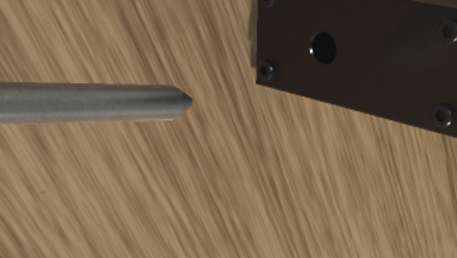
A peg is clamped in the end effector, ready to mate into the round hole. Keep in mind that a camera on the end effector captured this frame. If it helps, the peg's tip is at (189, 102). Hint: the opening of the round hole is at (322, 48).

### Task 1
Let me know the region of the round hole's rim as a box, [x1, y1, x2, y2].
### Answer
[310, 32, 334, 63]

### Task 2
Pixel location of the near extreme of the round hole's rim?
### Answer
(334, 45)

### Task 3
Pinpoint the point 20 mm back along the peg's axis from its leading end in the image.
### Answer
(105, 102)

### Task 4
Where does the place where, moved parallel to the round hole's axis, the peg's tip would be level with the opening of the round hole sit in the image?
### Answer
(311, 74)

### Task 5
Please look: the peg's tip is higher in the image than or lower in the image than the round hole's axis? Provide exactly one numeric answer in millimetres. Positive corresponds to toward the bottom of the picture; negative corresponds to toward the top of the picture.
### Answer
6

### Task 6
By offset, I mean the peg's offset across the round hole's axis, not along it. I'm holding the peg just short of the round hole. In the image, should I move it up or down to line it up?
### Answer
up

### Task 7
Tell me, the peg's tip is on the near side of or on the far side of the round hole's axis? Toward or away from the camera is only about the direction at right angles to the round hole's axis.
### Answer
Far side

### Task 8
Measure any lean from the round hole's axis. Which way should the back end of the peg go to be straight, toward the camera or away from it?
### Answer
Toward the camera, by 3°.

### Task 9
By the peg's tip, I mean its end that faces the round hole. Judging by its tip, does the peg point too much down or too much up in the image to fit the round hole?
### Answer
down

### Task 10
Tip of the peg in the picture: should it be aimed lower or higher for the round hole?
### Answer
higher
